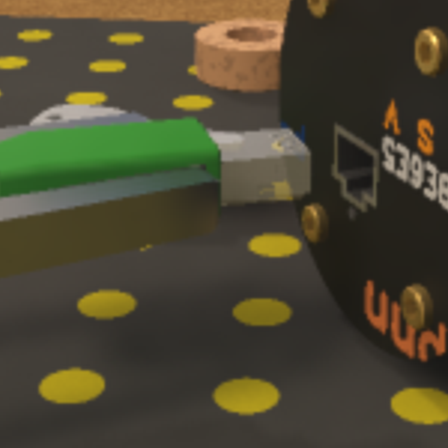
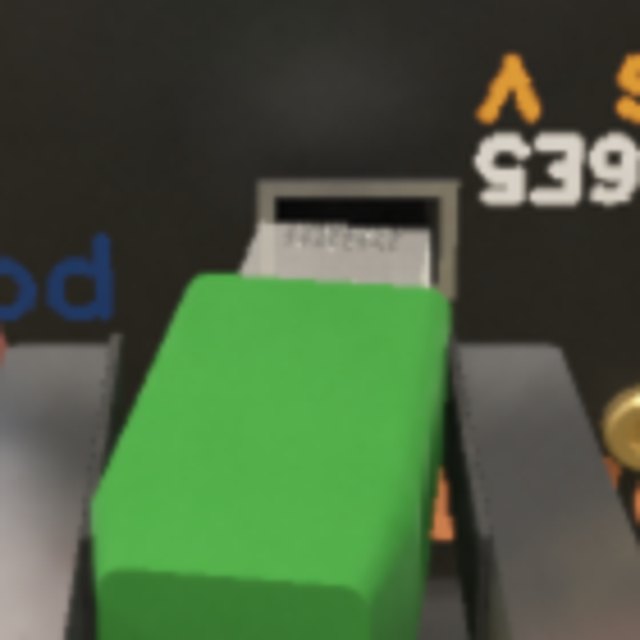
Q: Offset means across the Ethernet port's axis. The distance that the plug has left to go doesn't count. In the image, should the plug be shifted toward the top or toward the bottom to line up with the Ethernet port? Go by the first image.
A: Toward the bottom
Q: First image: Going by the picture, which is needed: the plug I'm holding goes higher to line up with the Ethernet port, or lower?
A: lower
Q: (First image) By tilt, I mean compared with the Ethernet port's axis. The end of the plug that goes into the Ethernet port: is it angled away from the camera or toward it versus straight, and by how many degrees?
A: Toward the camera, 7°
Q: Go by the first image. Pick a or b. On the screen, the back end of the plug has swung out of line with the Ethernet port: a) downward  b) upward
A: b
